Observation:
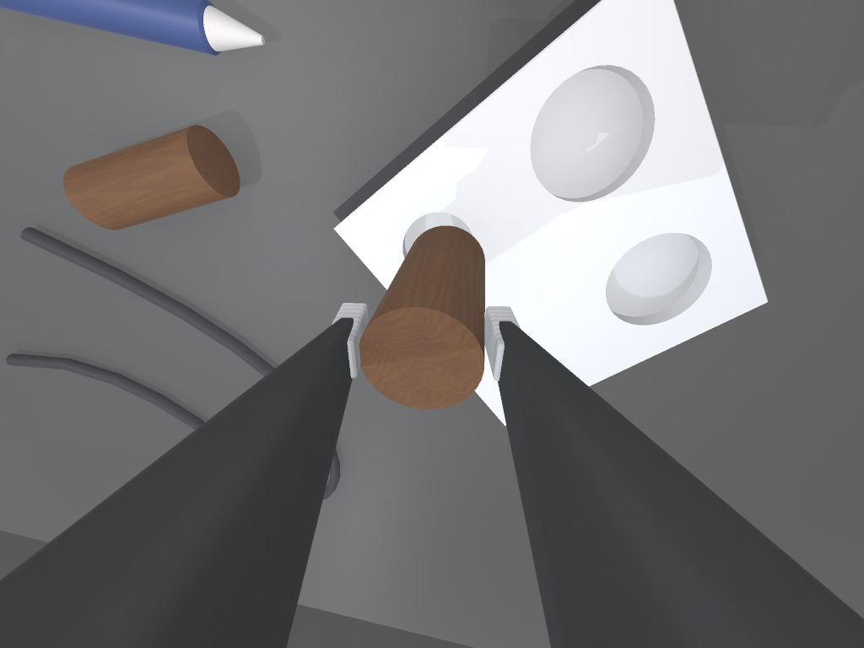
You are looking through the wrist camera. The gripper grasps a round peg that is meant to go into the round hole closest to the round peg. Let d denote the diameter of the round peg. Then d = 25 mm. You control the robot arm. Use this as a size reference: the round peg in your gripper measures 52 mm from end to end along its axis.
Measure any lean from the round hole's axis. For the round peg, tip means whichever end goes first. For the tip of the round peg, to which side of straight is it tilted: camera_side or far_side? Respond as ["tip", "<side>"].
["tip", "camera_side"]
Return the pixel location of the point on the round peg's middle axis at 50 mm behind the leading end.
(422, 355)
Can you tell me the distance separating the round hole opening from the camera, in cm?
12.8 cm
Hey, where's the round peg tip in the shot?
(446, 264)
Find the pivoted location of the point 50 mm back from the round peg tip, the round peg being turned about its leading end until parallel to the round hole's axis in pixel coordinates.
(446, 349)
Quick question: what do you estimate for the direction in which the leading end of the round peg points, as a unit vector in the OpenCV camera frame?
[0.14, -0.53, 0.84]
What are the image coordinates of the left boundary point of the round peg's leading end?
(408, 261)
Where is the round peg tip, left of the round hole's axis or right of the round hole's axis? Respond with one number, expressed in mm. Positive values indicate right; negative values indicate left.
2.8
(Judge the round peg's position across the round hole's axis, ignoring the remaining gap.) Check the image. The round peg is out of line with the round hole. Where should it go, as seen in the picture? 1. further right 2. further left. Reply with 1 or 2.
2
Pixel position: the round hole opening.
(438, 249)
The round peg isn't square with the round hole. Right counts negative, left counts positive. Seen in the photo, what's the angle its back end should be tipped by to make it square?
-5°
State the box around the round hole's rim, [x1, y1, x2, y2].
[402, 212, 474, 282]
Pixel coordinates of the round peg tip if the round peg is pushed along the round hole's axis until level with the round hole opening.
(446, 250)
